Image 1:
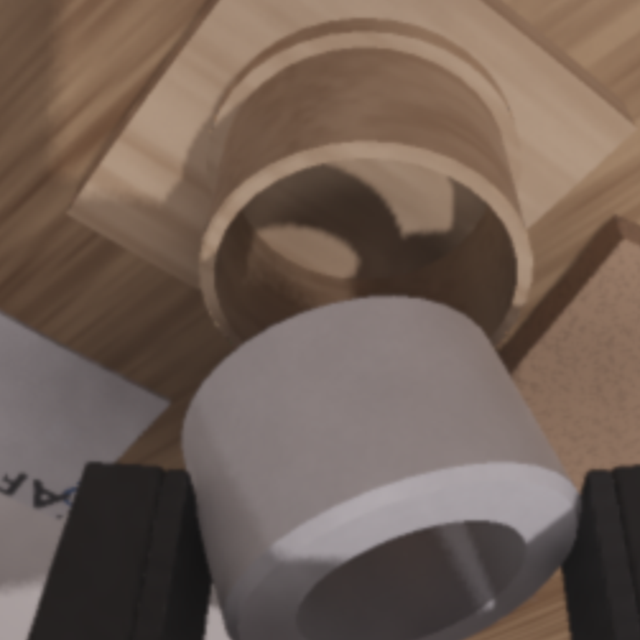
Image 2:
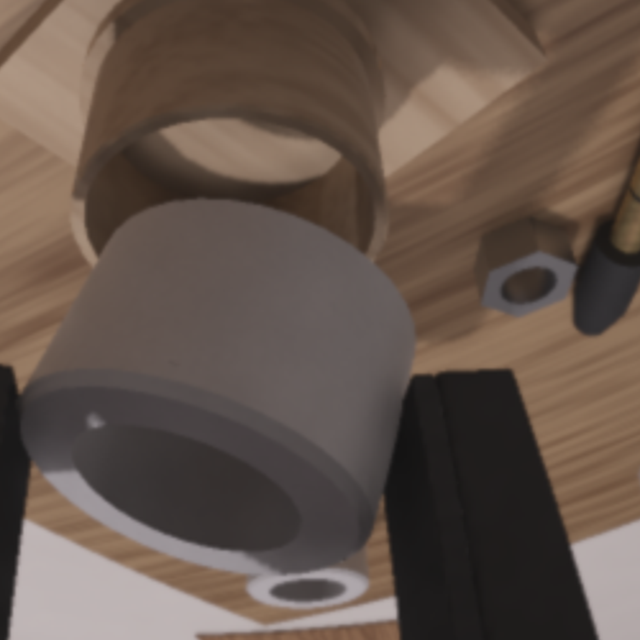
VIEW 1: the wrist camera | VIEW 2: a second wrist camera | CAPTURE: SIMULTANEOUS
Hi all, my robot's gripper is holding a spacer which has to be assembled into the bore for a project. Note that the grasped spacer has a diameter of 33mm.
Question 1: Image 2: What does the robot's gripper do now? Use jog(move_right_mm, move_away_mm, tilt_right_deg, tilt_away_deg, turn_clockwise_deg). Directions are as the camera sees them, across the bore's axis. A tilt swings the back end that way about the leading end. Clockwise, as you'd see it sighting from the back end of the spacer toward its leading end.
jog(-2.6, 3.8, 17, 2, 0)
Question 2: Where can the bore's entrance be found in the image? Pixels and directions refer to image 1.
(366, 286)
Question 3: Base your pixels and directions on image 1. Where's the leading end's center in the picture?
(345, 420)
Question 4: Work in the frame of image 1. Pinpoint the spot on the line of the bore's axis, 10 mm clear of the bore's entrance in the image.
(367, 350)
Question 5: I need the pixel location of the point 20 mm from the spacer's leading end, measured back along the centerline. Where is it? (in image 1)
(412, 587)
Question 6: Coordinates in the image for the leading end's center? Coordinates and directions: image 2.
(252, 321)
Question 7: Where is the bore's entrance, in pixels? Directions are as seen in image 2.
(229, 229)
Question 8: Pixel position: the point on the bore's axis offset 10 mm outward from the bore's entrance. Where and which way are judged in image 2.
(227, 298)
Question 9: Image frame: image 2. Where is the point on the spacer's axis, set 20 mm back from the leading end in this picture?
(185, 489)
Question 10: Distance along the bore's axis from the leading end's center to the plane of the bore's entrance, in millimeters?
16.0 mm
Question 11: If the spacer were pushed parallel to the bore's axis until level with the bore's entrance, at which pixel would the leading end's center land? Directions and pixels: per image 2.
(252, 207)
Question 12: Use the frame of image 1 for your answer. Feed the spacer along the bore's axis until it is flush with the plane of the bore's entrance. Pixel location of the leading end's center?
(345, 312)
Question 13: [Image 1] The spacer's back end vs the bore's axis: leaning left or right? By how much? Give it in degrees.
Right, 17°
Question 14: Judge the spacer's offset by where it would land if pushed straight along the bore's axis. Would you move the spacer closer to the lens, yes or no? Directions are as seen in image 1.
Yes
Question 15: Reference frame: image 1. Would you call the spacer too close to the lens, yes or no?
No
